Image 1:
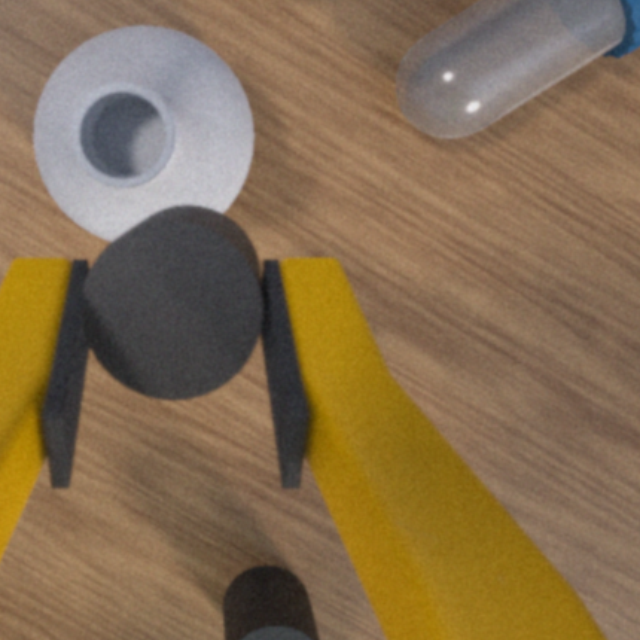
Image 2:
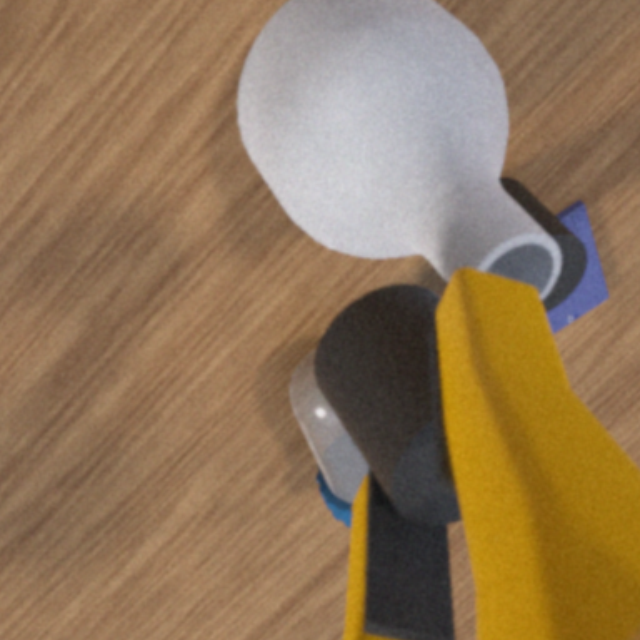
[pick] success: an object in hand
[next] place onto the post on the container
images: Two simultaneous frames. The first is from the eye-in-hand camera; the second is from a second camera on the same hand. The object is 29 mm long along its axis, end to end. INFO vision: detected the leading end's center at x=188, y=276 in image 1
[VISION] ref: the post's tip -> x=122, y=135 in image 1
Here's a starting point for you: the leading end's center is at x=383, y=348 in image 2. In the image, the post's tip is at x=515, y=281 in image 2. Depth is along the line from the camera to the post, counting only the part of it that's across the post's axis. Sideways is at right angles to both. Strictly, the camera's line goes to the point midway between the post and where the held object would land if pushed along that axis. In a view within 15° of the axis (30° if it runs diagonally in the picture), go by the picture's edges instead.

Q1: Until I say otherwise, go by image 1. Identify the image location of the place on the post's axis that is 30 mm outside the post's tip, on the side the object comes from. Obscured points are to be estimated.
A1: x=101, y=133
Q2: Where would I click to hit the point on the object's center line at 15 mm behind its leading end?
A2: x=180, y=292
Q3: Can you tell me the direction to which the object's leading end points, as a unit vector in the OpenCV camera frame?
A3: [0.10, -0.11, 0.99]
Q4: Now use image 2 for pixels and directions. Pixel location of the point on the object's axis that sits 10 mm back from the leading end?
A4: x=410, y=384
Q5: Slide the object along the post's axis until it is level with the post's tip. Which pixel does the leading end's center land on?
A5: x=374, y=336
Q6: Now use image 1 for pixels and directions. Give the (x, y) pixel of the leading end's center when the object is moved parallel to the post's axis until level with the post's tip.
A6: x=188, y=273
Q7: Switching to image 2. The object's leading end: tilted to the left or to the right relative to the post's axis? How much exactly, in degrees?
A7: 3 degrees left
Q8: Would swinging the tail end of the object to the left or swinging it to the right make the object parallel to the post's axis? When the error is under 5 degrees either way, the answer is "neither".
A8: neither
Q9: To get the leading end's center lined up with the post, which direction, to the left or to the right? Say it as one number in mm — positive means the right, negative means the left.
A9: 24
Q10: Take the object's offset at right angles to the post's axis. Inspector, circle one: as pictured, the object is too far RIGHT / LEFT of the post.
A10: Left
